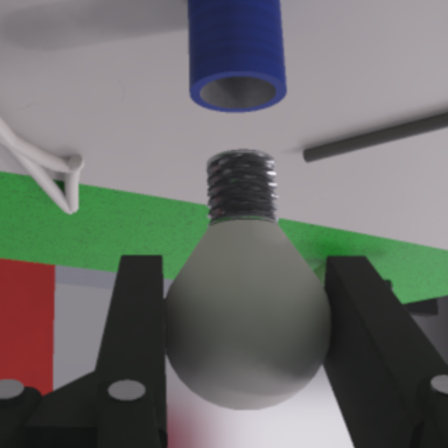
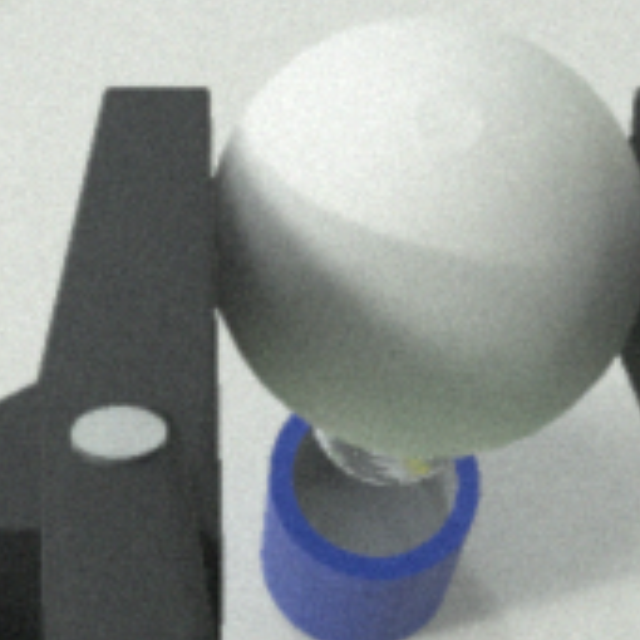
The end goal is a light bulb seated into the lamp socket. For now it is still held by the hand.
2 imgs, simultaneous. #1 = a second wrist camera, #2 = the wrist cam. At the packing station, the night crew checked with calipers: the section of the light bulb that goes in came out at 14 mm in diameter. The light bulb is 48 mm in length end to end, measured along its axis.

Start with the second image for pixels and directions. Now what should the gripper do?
It's lined up and straight, so slide it straight in.
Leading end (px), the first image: (240, 160)
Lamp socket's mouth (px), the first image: (238, 93)
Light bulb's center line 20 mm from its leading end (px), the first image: (244, 259)
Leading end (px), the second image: (388, 413)
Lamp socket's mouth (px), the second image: (374, 477)
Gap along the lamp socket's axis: 14.7 mm
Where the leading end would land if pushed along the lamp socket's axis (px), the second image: (373, 475)
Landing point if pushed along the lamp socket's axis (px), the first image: (238, 93)
